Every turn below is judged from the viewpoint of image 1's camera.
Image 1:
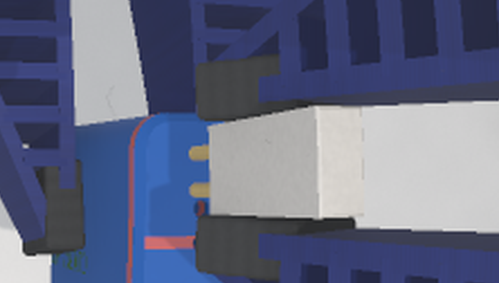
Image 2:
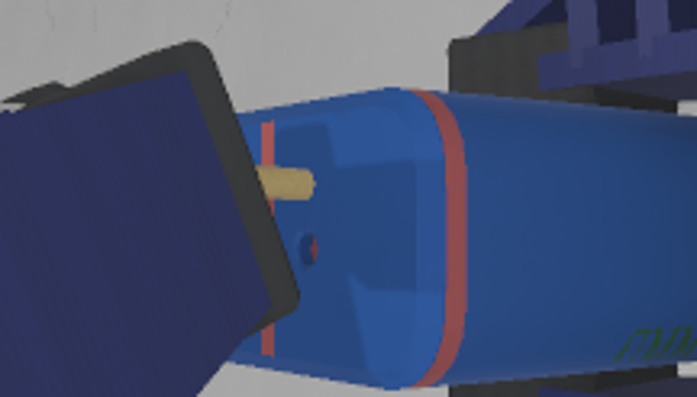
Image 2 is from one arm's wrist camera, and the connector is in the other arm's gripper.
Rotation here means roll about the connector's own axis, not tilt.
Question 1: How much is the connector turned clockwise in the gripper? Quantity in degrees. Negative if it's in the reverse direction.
-1
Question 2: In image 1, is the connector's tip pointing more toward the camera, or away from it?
Away
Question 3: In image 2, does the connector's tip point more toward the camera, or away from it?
Away
